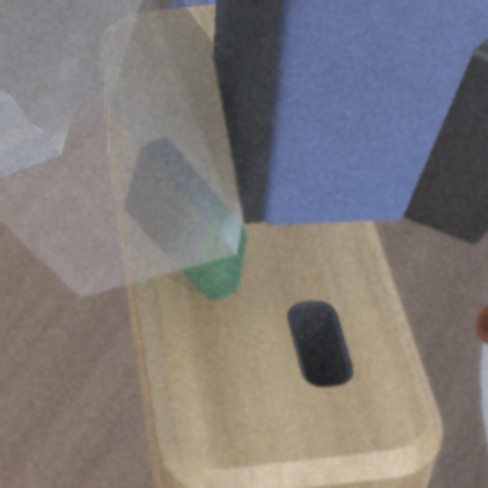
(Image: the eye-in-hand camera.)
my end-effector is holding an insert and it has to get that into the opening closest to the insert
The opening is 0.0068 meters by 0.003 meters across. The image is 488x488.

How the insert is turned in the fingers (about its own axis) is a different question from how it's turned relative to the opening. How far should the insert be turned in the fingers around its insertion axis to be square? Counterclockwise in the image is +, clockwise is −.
17°

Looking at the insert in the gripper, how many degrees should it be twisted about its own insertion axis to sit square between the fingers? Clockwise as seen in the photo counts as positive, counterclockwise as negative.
-17°

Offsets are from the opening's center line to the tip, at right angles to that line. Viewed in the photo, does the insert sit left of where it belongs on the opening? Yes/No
Yes

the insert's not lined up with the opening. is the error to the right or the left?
to the left

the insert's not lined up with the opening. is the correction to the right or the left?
to the right

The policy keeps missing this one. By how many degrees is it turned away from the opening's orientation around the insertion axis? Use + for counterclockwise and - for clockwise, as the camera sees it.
-18°

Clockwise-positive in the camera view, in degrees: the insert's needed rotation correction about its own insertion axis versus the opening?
-18°

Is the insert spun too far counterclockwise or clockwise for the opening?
Clockwise

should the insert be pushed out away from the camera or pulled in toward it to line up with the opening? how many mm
pulled in toward the camera, 4.9 mm

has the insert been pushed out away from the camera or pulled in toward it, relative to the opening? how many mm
pushed out away from the camera, 4.9 mm

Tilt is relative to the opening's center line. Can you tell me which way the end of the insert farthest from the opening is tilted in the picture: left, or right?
Left

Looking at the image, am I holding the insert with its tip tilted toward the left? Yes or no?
No

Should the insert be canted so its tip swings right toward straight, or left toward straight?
Left
